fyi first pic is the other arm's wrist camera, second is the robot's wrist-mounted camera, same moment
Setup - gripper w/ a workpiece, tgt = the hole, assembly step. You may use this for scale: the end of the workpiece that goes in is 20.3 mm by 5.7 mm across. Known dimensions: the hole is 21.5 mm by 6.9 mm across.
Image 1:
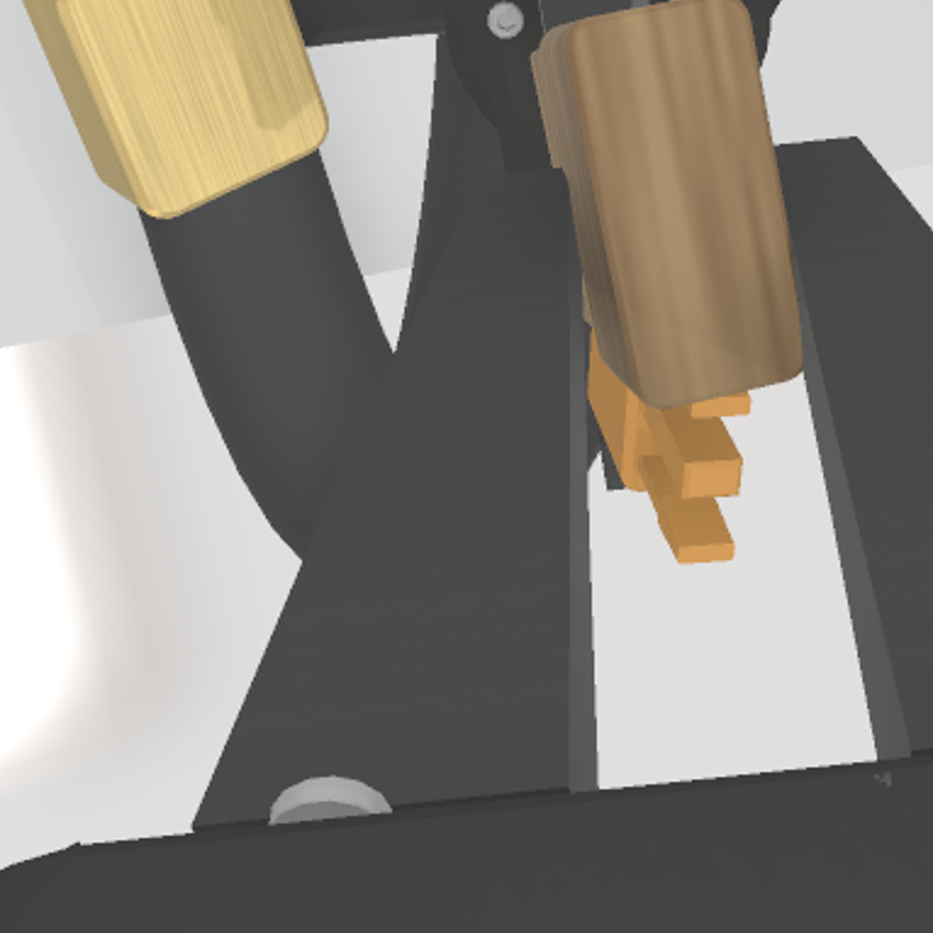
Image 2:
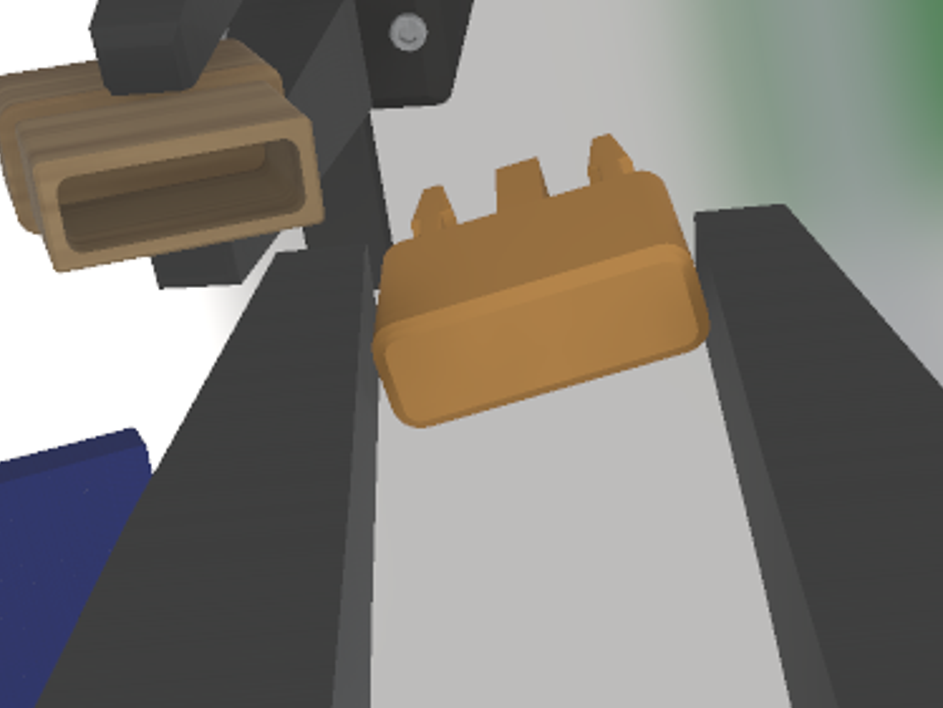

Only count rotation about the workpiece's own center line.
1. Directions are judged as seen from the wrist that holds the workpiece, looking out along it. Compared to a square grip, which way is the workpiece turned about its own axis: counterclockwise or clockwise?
counterclockwise

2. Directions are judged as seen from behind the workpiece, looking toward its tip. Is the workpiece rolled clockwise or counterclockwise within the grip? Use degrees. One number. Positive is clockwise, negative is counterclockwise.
-12

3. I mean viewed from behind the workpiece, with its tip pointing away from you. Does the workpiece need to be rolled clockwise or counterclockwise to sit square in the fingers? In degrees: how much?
12° clockwise

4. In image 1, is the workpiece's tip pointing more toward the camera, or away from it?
toward

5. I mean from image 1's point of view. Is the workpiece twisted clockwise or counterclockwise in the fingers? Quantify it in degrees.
12° clockwise

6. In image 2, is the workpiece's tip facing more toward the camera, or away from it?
away
